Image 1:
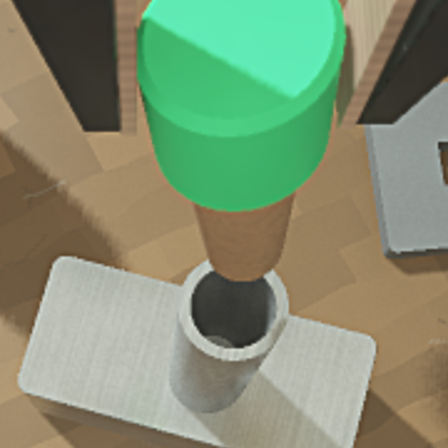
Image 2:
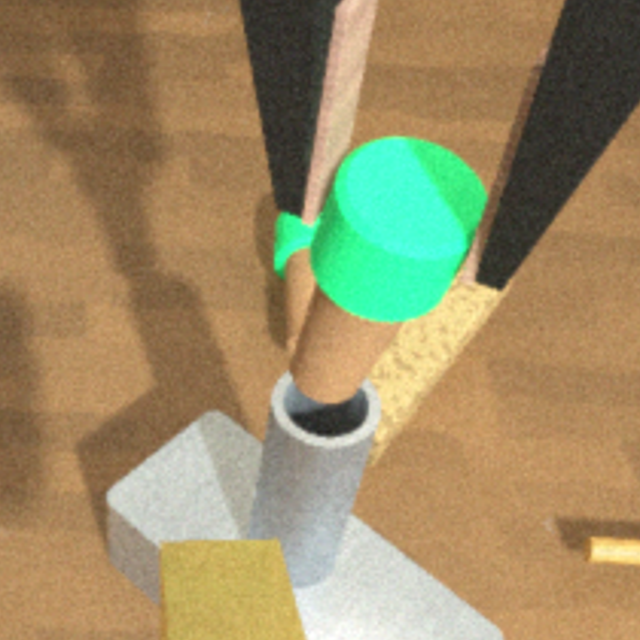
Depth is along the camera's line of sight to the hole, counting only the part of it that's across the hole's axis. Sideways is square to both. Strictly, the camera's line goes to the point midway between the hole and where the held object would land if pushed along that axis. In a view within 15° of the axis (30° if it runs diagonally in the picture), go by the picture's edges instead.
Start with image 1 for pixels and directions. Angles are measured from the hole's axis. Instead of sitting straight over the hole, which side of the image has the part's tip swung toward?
Right

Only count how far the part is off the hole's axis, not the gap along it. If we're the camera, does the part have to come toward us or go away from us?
toward us

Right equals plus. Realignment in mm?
1.6 mm
